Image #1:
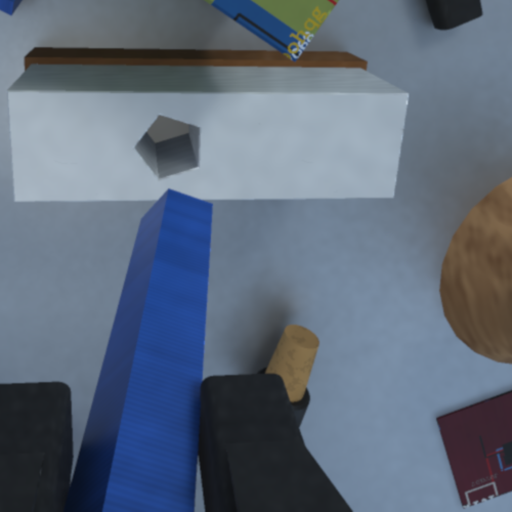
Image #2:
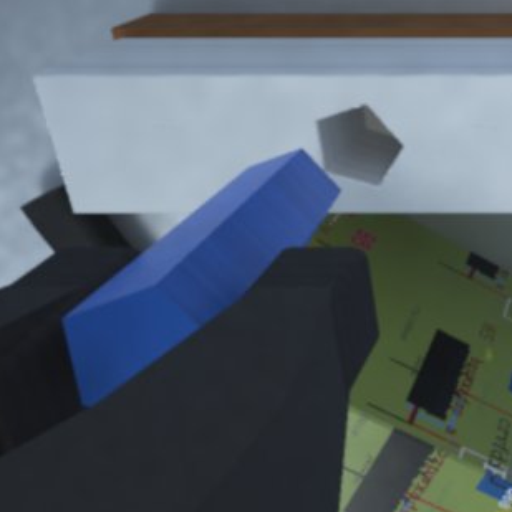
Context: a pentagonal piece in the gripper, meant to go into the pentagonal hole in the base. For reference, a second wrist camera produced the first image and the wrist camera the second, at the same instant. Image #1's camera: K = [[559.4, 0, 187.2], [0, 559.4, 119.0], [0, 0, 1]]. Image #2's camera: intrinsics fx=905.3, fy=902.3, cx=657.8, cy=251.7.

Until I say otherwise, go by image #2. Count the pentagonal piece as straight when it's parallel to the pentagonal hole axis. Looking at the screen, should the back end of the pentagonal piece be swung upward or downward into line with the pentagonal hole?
downward
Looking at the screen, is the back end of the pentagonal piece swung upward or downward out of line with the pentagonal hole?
upward
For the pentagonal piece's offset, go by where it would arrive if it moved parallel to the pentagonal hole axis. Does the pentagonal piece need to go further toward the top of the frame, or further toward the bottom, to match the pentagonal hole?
Further toward the bottom
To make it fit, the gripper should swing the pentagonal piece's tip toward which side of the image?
Right
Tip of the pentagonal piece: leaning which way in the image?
Left
